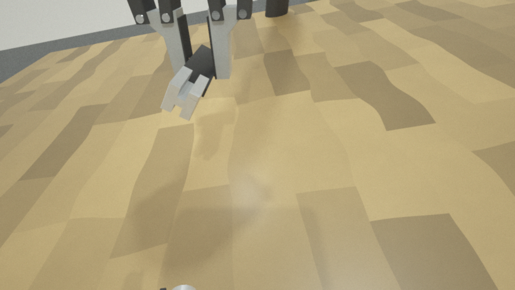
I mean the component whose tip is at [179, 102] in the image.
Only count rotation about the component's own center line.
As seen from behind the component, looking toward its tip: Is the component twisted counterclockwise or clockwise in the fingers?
Counterclockwise
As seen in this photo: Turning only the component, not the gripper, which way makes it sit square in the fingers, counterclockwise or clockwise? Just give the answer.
Counterclockwise
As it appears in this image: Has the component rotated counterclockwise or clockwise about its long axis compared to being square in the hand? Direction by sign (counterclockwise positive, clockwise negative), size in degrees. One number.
-31
